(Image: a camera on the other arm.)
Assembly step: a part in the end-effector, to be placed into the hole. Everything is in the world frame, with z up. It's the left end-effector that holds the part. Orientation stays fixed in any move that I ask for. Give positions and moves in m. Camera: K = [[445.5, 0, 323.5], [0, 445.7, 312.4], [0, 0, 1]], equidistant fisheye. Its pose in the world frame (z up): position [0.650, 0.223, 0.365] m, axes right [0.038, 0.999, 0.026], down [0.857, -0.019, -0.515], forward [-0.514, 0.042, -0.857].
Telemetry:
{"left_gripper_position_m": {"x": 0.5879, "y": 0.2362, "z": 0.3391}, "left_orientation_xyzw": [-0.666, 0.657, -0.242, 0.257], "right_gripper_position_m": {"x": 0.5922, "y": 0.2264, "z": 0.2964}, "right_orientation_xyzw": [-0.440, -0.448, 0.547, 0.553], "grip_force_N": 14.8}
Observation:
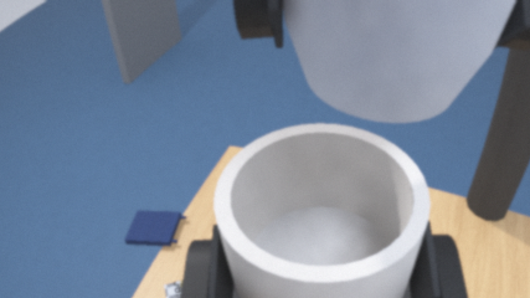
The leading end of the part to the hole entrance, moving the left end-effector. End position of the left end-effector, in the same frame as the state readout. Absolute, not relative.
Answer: {"x": 0.5972, "y": 0.2267, "z": 0.3213}

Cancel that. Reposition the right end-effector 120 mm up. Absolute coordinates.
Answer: {"x": 0.5922, "y": 0.2264, "z": 0.4164}
